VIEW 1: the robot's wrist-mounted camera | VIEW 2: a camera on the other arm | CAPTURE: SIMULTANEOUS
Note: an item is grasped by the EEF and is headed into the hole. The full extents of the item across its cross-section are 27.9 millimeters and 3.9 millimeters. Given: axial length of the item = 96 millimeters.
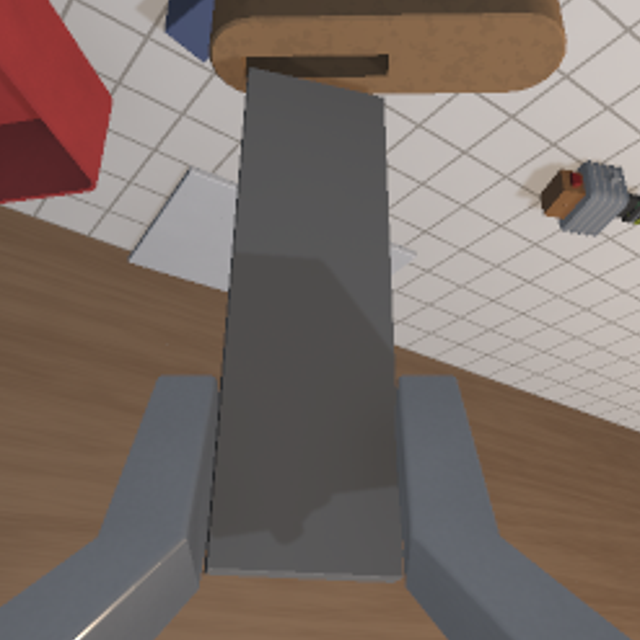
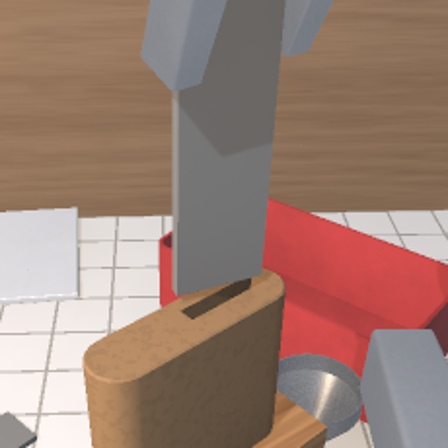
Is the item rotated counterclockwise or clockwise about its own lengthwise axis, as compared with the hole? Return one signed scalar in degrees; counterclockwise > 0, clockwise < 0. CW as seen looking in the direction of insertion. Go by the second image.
-17
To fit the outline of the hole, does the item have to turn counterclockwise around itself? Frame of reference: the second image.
Yes
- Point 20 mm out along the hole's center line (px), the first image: [313, 142]
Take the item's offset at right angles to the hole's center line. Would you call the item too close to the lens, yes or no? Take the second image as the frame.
No
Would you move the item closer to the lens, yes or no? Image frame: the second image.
Yes
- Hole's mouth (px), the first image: [315, 66]
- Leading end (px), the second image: [217, 282]
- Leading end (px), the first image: [316, 89]
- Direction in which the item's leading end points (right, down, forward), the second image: [-0.02, 0.80, 0.61]
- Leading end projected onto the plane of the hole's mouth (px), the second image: [217, 292]
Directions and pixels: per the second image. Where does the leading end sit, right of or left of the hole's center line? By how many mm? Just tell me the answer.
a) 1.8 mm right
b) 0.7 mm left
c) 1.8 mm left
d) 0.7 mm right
c
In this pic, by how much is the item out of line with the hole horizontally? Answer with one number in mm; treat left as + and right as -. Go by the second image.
+1.8 mm
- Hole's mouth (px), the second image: [223, 295]
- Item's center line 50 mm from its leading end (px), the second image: [224, 129]
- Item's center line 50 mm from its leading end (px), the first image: [311, 297]
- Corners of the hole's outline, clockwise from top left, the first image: [240, 56], [388, 54], [387, 76], [244, 78]
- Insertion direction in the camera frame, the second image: [0.00, 0.81, 0.59]
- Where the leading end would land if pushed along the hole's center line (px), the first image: [316, 76]
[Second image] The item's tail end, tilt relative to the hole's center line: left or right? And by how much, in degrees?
Right, 1°
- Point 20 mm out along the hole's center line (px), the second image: [224, 239]
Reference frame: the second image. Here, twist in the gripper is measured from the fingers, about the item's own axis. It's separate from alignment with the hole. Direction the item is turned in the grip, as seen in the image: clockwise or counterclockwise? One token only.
clockwise
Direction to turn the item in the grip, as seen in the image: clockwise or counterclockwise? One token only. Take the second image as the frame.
counterclockwise
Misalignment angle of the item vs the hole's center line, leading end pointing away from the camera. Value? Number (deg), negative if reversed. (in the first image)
1
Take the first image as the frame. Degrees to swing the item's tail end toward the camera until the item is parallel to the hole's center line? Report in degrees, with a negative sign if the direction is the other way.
-1
